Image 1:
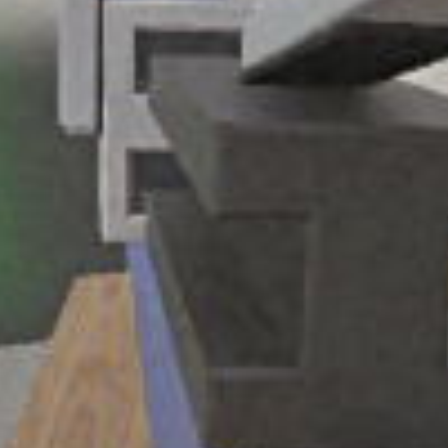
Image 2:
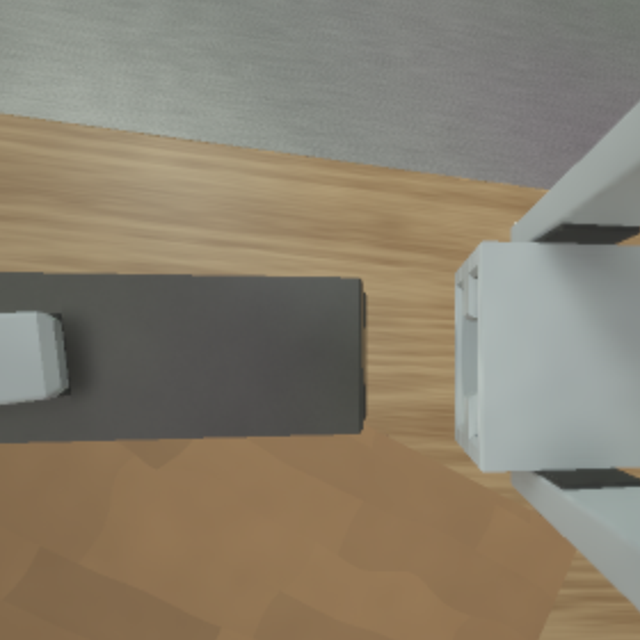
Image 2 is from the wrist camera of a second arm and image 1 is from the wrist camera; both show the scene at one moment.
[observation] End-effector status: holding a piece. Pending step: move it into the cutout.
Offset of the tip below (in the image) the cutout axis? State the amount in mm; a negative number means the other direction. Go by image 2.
-0.2
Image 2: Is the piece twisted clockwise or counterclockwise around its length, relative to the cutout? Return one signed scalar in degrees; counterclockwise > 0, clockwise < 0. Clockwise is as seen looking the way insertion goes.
0.0
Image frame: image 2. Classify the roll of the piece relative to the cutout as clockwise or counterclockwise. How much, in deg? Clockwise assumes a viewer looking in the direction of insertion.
0.0°
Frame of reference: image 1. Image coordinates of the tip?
[240, 150]
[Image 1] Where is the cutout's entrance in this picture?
[225, 126]
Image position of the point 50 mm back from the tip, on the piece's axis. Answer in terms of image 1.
[298, 211]
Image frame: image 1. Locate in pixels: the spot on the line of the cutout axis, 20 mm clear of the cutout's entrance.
[240, 142]
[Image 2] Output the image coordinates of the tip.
[364, 355]
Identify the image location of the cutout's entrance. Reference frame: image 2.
[465, 356]
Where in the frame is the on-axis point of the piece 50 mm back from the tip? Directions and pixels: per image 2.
[99, 357]
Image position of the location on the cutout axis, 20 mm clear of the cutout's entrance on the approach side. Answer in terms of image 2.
[368, 356]
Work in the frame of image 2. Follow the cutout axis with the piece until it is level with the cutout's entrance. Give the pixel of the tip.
[465, 355]
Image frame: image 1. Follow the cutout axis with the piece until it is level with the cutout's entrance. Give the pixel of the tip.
[224, 133]
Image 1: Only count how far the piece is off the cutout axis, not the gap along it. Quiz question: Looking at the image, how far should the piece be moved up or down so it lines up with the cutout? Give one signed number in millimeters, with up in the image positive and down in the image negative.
+1.2 mm
